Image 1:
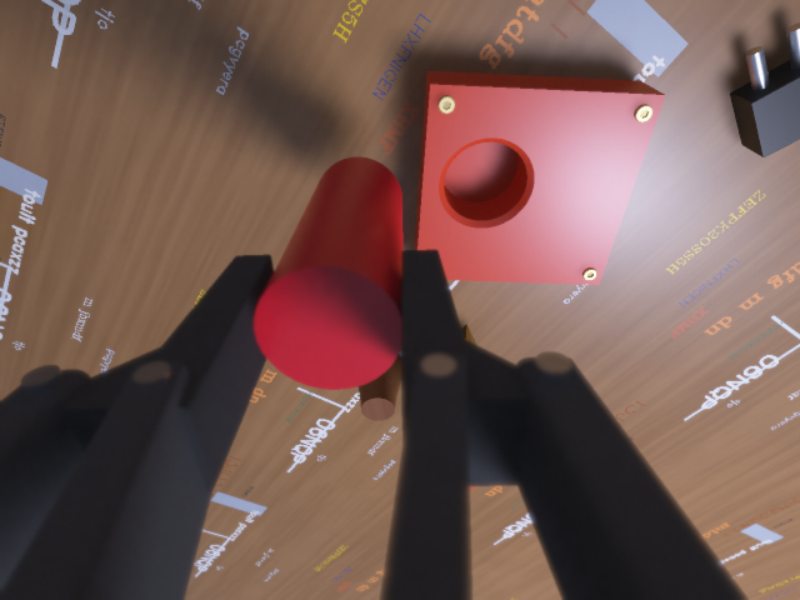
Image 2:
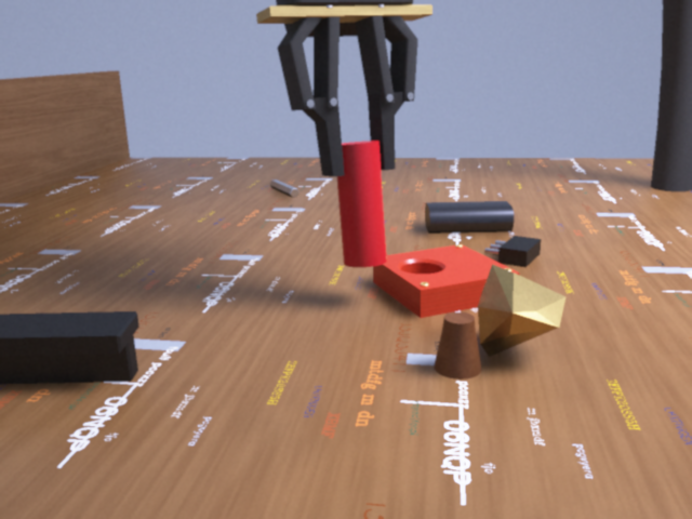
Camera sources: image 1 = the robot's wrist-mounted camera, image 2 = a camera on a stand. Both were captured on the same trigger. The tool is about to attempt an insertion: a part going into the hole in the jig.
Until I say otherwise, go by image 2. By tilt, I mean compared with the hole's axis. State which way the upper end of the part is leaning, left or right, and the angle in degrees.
Left, 4 degrees

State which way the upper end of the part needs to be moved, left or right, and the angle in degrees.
Right, 4 degrees

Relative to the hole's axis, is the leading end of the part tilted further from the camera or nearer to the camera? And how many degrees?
Nearer, 5°

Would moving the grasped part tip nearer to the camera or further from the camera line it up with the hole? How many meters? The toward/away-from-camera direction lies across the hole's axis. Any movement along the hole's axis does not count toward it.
Further, 0.0213 m

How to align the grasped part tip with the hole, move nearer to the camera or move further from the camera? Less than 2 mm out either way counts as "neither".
Further
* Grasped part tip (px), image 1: [359, 200]
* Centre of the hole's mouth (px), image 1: [486, 185]
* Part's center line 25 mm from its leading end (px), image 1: [353, 229]
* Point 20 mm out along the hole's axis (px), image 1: [496, 211]
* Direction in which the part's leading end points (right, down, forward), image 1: [0.00, -0.50, 0.86]
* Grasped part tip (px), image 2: [365, 262]
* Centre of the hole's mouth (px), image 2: [421, 266]
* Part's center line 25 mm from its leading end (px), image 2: [362, 224]
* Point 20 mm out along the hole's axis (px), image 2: [422, 238]
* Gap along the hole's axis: 0.0099 m
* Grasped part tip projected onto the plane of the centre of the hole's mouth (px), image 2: [365, 276]
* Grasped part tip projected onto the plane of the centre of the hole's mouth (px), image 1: [361, 188]
